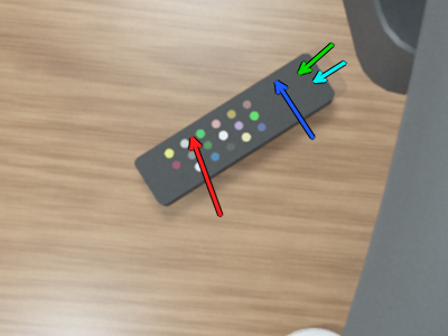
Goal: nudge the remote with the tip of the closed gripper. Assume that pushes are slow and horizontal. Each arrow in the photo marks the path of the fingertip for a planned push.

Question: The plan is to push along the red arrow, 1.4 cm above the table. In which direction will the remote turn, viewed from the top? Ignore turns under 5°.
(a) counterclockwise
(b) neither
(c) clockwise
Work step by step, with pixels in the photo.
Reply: The push goes from (220, 214) to (192, 138).
In the photo, it goes mostly up.
The center of mass is at (235, 130).
The push's line passes left of the center of mass.
Pushing up, left of the center of mass, turns it clockwise.
Answer: c
